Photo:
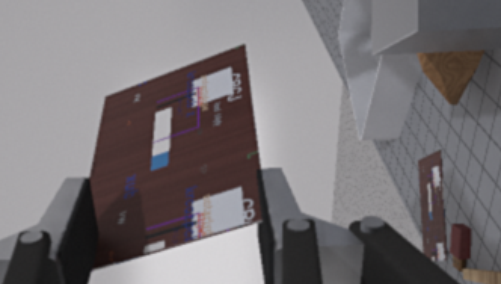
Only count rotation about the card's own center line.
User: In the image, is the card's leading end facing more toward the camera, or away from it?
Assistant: Away
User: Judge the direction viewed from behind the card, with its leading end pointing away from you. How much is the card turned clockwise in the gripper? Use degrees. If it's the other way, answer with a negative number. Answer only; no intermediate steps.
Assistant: -19
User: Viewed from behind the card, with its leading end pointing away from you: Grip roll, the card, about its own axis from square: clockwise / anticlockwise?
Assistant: Anticlockwise
